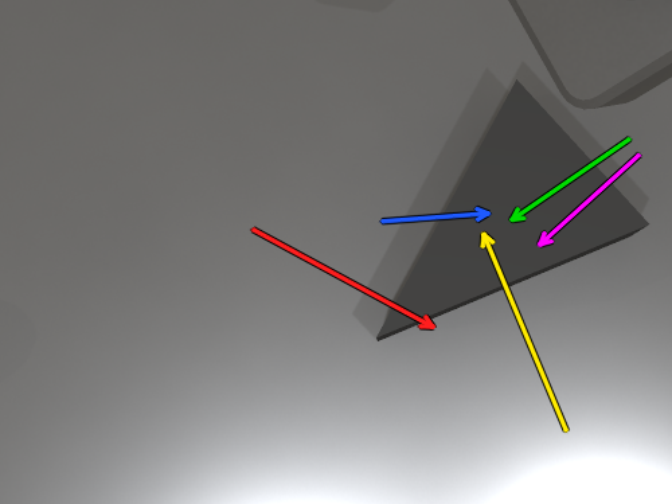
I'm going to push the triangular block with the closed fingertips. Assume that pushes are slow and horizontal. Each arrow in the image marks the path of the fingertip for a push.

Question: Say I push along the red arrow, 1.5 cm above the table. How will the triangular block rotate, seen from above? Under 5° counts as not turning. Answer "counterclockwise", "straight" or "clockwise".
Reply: counterclockwise
